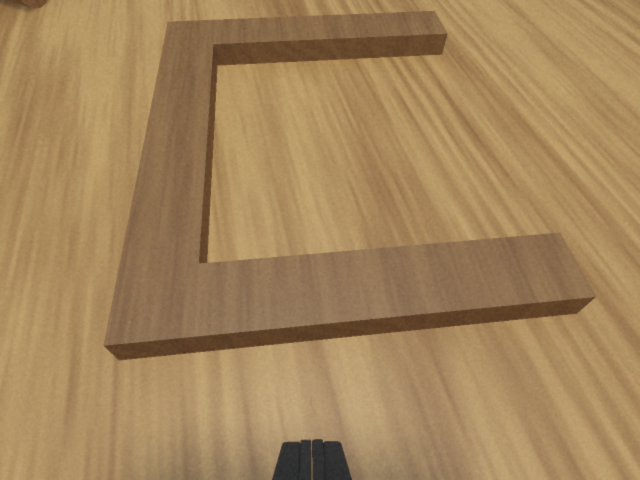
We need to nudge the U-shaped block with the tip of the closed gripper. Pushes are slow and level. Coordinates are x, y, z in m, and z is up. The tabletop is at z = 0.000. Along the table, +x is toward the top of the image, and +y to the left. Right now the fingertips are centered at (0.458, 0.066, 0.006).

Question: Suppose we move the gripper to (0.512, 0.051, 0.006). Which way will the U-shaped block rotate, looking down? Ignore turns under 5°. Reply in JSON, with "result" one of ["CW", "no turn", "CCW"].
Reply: {"result": "CCW"}

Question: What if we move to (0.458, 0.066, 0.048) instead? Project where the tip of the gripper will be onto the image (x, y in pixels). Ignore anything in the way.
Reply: (312, 400)

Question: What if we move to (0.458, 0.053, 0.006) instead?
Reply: (366, 453)
